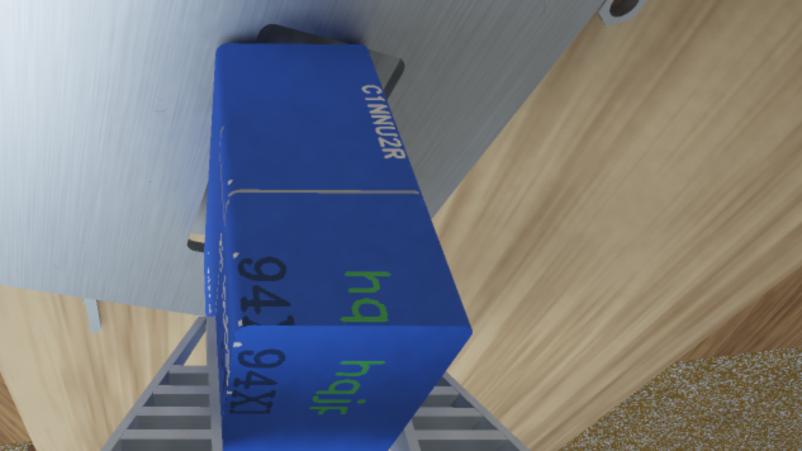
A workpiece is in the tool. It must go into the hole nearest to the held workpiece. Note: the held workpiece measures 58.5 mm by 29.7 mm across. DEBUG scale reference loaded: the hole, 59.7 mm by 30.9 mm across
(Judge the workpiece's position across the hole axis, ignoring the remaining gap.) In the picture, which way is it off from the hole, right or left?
left
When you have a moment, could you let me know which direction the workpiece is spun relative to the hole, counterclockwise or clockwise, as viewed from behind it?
Counterclockwise
